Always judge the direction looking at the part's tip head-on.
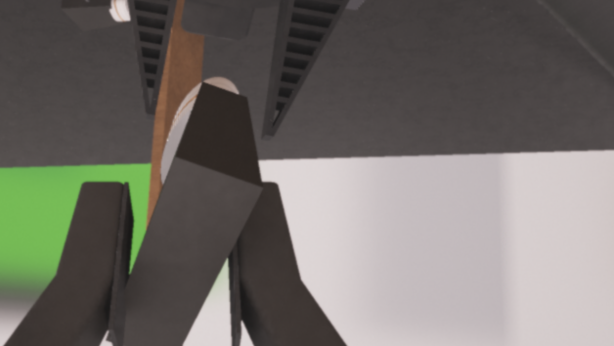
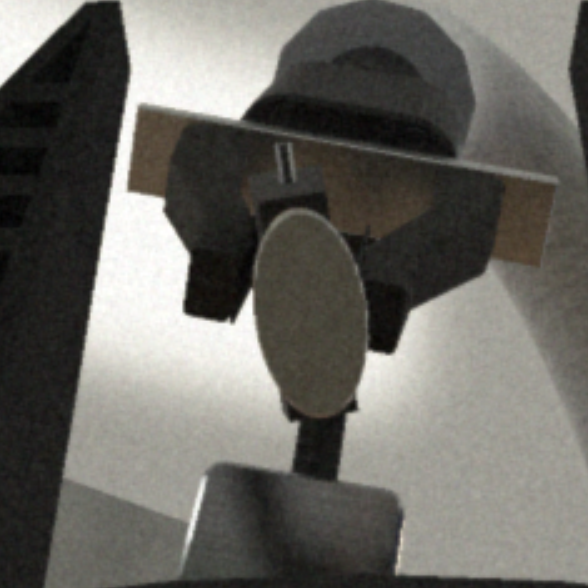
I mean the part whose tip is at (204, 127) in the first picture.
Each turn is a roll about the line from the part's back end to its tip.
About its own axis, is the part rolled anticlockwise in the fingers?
yes
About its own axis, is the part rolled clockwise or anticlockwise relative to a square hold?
anticlockwise
